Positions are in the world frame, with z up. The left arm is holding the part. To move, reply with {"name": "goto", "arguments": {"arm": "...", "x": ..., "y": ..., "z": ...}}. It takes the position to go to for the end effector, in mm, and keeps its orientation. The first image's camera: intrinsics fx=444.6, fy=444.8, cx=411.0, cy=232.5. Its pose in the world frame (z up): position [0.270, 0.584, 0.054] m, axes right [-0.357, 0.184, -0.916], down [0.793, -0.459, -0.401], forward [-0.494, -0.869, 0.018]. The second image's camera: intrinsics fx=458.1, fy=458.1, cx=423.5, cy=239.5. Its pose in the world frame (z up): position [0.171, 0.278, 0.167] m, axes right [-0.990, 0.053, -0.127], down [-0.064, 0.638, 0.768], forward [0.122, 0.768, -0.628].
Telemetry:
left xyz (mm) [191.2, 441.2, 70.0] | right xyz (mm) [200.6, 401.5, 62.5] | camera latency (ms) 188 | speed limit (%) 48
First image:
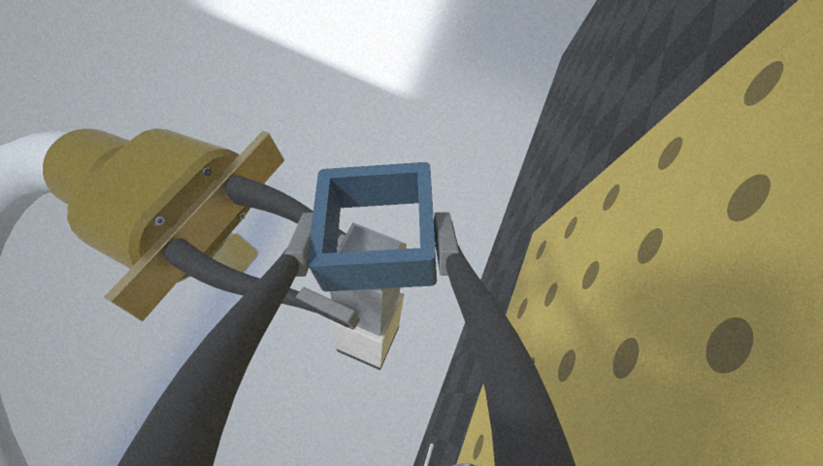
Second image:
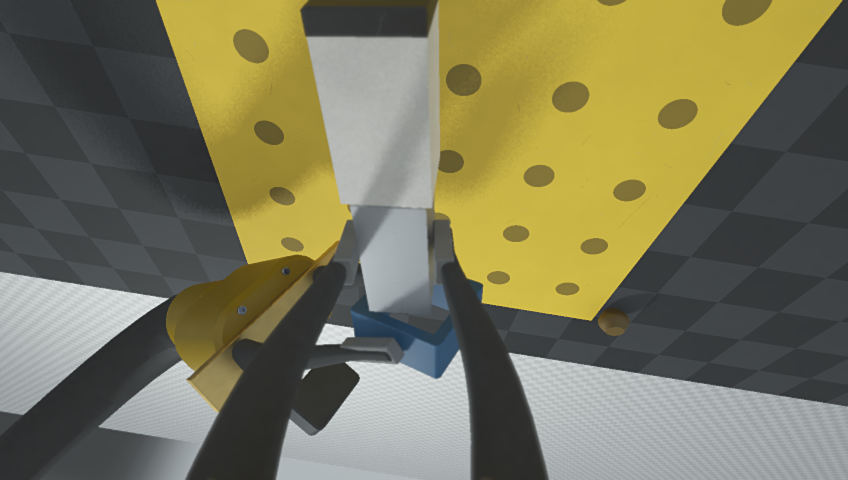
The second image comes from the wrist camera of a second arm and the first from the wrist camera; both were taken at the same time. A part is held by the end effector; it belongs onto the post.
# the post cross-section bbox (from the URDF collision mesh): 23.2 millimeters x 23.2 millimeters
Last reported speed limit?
48%
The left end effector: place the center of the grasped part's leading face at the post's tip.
{"name": "goto", "arguments": {"arm": "left", "x": 196.4, "y": 436.0, "z": 72.3}}
